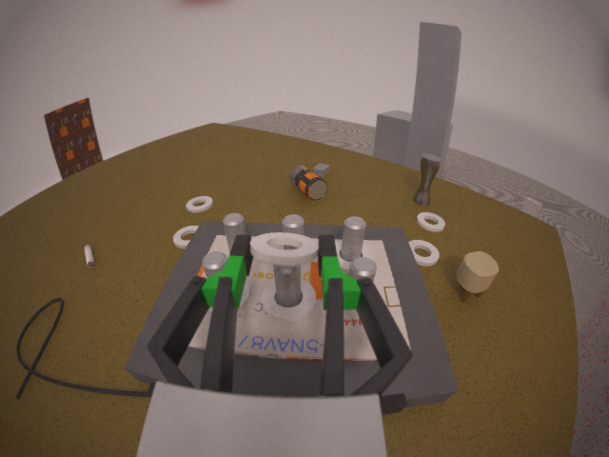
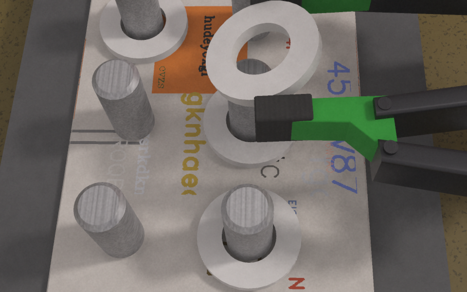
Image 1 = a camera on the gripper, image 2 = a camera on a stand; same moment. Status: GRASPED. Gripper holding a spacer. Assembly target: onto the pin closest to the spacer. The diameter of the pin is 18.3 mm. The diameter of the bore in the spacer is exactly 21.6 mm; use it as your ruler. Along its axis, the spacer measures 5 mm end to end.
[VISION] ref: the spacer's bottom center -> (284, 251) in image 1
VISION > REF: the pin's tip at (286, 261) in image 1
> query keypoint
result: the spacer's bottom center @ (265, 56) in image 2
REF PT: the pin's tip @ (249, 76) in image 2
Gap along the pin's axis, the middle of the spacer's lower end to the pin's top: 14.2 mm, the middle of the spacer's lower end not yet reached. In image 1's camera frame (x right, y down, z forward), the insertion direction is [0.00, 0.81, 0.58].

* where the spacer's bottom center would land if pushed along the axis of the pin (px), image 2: (264, 77)
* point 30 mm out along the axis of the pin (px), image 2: (248, 29)
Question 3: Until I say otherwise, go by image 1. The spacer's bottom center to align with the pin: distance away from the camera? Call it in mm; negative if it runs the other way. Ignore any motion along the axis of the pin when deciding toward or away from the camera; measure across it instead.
+6
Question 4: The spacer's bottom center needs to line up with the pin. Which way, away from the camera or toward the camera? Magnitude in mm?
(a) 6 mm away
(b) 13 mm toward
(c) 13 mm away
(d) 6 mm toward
a
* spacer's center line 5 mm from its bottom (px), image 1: (284, 243)
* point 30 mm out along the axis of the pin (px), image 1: (284, 224)
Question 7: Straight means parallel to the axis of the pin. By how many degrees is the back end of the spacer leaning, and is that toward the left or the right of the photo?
6°, toward the right.
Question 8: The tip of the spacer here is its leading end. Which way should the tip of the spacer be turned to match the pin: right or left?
Right
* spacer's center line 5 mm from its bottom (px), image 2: (260, 48)
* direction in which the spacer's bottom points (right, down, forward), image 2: [0.36, 0.44, 0.82]
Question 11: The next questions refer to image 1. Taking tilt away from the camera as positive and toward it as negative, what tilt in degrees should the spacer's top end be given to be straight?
-18°
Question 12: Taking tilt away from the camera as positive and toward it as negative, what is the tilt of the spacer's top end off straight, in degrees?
+18°
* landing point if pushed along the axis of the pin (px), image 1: (285, 267)
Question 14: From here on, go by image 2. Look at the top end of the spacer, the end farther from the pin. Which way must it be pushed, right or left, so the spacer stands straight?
Right
